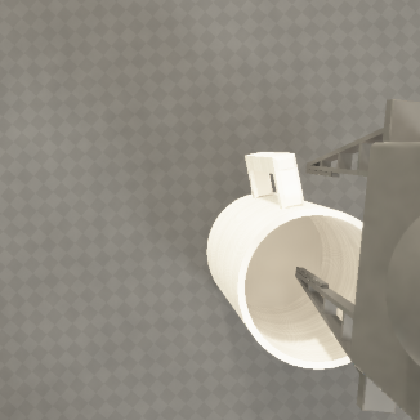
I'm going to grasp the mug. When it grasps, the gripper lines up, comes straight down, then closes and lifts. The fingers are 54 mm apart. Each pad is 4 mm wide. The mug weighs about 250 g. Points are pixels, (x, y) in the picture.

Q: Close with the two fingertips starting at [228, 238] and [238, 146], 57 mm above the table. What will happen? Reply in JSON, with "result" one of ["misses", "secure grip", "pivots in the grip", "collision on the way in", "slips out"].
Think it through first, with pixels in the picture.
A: Way in: a finger hits the mug at [244, 256].
Answer: {"result": "collision on the way in"}
